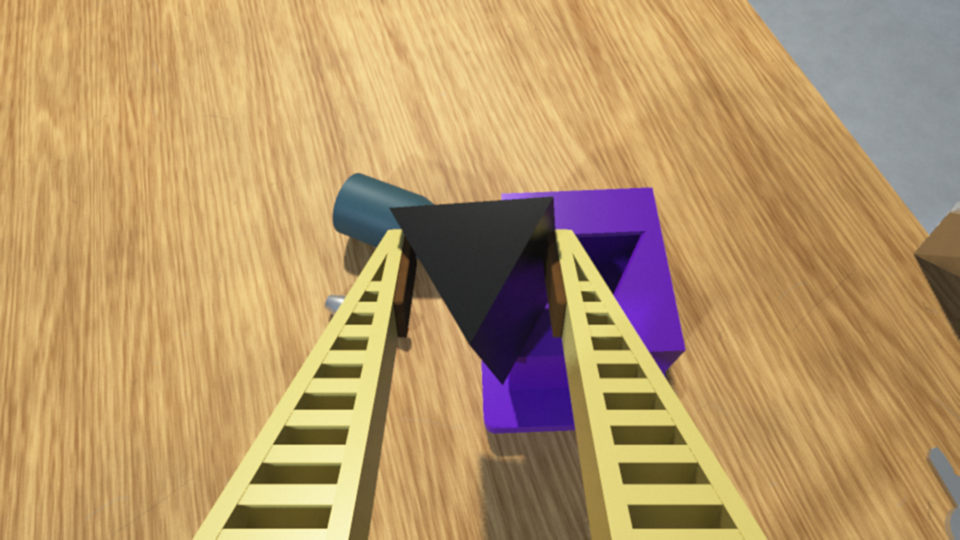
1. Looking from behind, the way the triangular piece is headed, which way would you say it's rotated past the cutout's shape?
Clockwise.
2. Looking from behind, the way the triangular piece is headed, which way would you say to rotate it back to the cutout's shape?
Counterclockwise.
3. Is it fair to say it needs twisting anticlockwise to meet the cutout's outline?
Yes
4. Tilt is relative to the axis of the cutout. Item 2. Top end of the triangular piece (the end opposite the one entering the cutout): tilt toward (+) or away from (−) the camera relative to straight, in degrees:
9°
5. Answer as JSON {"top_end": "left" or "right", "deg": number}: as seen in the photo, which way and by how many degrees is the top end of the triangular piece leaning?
{"top_end": "left", "deg": 5}
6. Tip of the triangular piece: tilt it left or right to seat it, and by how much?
Left by 5°
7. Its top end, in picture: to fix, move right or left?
right
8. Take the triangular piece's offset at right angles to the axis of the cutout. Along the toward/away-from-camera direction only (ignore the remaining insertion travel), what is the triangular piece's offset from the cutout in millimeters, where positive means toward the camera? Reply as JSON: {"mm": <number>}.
{"mm": 28.7}
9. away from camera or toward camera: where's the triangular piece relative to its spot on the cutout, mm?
toward camera, 28.7 mm
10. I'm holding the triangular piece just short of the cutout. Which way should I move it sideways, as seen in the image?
Right.
